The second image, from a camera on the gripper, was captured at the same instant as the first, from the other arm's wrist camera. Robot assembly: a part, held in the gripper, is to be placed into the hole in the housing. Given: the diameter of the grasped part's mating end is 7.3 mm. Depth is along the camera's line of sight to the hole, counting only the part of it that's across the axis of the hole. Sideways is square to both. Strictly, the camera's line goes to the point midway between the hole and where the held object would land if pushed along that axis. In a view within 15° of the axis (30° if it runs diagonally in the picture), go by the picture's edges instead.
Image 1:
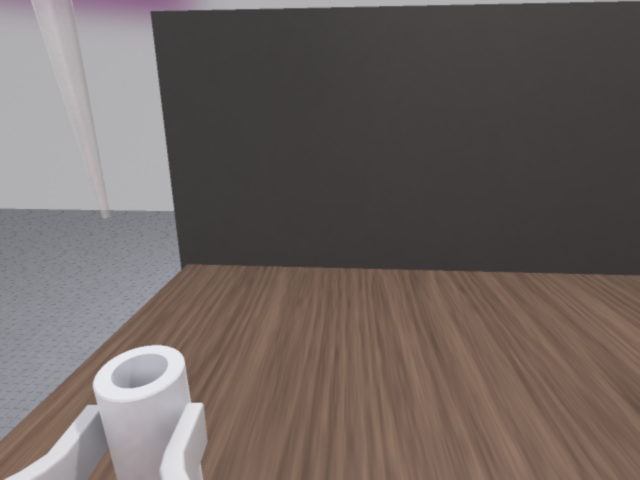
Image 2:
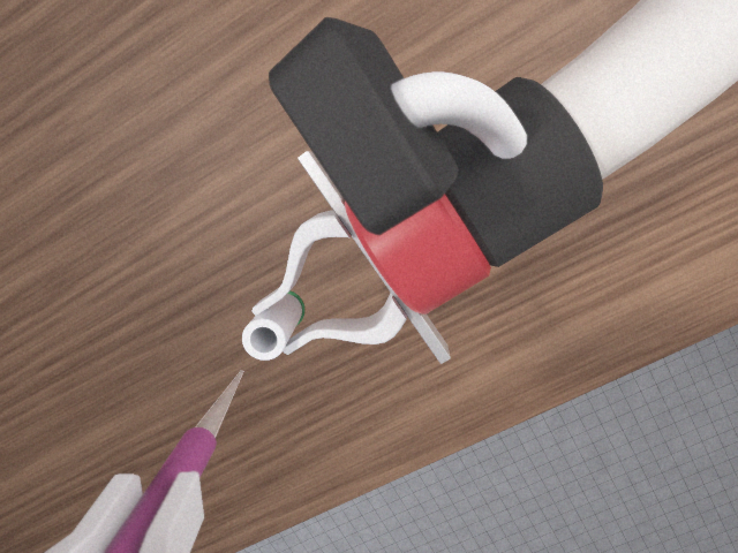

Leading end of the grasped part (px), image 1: [106, 217]
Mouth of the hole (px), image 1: [140, 369]
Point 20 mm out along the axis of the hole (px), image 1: [126, 301]
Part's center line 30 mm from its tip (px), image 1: [67, 63]
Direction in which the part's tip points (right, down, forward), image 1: [0.02, 0.92, 0.40]
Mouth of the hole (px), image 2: [263, 340]
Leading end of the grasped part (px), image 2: [241, 371]
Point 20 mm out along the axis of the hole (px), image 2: [252, 355]
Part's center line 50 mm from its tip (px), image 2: [200, 440]
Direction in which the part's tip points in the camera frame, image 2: [-0.03, -0.19, 0.98]
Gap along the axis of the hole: 42 mm
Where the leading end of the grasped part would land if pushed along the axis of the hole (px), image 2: [266, 336]
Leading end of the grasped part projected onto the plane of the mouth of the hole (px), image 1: [139, 375]
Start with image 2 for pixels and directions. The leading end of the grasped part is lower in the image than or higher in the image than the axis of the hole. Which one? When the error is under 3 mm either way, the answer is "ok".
ok
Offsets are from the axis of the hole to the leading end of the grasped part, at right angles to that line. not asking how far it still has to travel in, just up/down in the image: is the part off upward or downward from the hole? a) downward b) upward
b
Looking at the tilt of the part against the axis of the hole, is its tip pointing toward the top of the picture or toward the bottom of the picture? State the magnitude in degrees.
Down, 1°
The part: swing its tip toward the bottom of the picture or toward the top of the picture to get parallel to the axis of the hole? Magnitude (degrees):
Up, 1°
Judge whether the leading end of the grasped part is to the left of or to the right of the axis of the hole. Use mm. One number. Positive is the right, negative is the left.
1
